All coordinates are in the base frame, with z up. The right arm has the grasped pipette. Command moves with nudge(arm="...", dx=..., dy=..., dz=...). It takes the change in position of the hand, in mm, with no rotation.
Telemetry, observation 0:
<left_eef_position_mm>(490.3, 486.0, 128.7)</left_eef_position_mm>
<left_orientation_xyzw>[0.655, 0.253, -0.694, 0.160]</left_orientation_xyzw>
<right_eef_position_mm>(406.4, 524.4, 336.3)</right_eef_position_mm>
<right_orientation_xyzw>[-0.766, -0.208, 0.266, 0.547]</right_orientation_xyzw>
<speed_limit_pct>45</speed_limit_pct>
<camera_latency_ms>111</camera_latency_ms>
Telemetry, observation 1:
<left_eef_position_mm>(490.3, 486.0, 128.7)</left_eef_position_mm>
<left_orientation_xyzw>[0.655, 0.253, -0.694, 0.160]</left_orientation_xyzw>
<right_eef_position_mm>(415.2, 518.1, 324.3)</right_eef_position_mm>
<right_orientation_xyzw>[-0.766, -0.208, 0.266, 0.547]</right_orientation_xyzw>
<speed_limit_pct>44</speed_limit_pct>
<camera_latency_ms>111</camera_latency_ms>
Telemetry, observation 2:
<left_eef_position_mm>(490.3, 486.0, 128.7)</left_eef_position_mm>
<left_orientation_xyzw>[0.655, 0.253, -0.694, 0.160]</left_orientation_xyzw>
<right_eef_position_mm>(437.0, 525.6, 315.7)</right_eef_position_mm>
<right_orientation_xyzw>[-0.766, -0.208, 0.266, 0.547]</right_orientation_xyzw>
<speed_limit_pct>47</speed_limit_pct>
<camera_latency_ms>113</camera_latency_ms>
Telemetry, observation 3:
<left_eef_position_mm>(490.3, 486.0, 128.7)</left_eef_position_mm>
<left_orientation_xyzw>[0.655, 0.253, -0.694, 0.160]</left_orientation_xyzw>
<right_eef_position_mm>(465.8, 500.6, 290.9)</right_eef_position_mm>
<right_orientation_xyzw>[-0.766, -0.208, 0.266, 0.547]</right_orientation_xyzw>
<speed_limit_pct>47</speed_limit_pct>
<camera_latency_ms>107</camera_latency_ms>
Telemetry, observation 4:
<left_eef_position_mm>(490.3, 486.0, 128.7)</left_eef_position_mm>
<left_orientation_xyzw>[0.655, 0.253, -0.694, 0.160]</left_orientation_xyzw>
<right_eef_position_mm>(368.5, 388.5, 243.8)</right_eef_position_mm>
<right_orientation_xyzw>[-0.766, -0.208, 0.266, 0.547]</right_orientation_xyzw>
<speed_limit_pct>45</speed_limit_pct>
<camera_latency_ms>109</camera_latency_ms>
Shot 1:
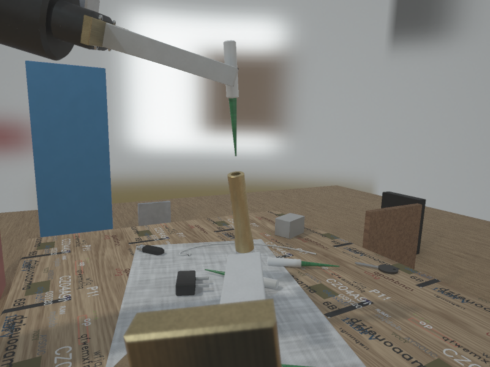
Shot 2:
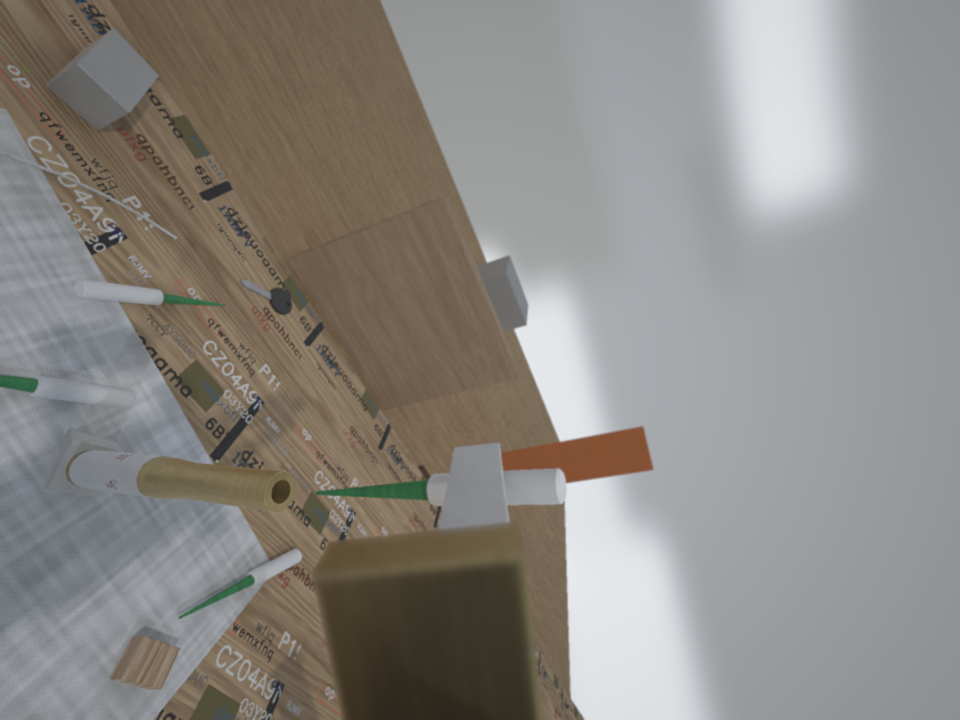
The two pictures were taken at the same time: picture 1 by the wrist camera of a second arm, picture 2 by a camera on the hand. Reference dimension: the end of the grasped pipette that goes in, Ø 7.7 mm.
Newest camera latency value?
109 ms

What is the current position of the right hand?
(368.5, 388.5, 243.8)

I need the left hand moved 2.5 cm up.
nudge(arm="left", dx=0.0, dy=0.0, dz=25.0)
